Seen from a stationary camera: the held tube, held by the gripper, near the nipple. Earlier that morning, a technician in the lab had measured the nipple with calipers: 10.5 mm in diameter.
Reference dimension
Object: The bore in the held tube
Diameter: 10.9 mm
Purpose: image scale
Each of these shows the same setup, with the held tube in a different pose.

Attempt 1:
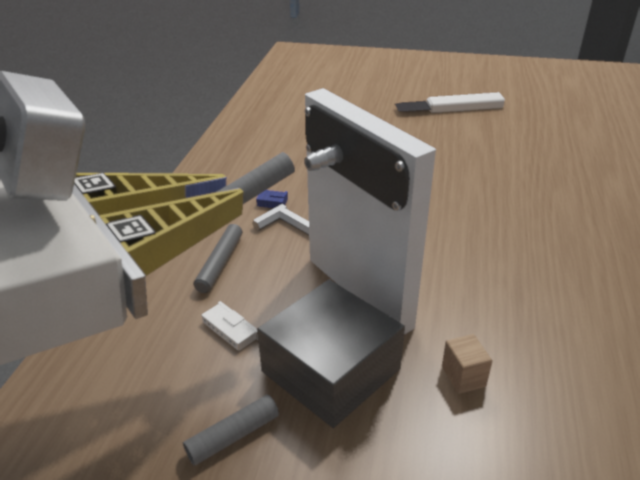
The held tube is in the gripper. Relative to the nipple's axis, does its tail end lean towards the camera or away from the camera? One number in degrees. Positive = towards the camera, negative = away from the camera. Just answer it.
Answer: -7
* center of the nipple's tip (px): (308, 164)
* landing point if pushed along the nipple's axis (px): (303, 157)

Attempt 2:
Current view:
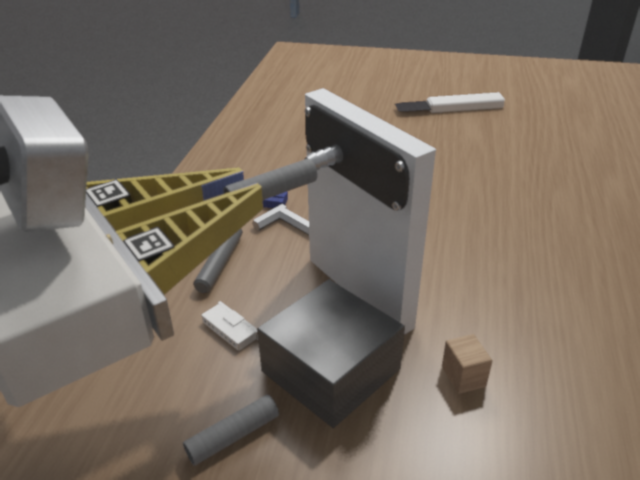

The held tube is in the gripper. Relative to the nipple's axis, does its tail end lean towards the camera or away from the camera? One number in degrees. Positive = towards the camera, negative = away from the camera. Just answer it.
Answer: -2
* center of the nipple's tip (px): (308, 164)
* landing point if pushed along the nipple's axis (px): (319, 167)
